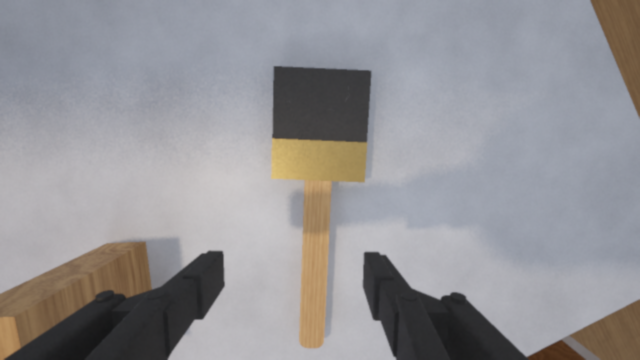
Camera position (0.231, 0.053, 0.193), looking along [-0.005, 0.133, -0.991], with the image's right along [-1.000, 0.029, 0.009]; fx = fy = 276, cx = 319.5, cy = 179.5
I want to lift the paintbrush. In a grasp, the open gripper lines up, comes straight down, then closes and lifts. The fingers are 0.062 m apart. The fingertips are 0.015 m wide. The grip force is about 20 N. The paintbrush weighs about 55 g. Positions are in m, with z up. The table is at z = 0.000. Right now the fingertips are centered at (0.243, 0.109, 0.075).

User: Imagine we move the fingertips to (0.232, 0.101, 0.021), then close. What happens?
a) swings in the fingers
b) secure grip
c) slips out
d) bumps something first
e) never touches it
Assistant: e

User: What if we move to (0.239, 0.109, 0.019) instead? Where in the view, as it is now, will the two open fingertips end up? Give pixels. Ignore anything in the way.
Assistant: (260, 229) and (355, 230)

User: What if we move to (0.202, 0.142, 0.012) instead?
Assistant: (319, 271) and (408, 271)

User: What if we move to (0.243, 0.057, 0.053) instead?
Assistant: (232, 150) and (356, 151)

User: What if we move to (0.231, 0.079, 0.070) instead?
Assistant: (251, 200) and (388, 202)
